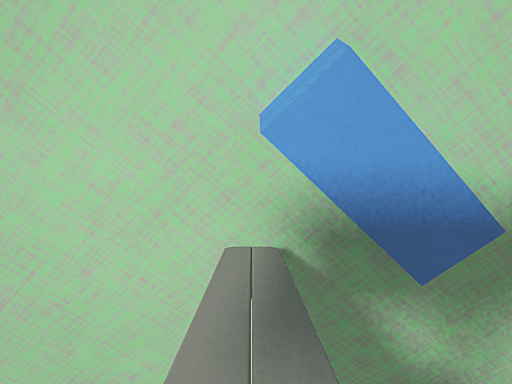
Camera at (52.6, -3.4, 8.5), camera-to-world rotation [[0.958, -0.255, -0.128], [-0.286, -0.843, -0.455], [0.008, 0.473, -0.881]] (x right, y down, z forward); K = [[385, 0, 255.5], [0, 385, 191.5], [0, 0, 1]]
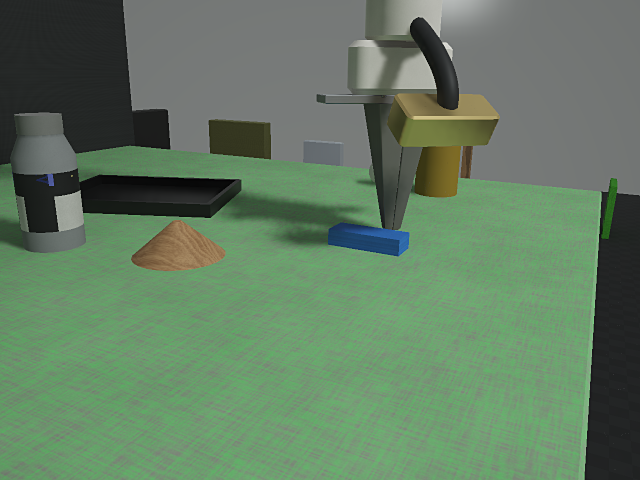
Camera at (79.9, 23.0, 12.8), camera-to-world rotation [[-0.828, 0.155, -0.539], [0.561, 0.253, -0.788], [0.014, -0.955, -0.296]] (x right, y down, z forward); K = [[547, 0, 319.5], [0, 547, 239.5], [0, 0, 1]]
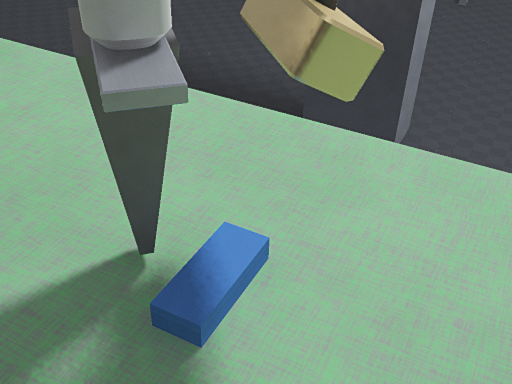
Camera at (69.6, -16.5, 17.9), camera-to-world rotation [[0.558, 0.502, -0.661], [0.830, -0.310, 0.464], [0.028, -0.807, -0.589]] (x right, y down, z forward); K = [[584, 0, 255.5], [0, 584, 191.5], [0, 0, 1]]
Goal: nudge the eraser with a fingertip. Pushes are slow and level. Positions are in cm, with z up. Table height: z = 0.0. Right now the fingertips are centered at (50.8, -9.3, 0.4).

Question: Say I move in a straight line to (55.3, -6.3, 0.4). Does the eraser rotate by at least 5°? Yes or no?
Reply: Yes

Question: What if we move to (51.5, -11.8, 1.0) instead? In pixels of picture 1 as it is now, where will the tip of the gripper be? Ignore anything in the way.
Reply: (304, 329)

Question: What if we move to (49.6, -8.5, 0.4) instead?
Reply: (199, 240)
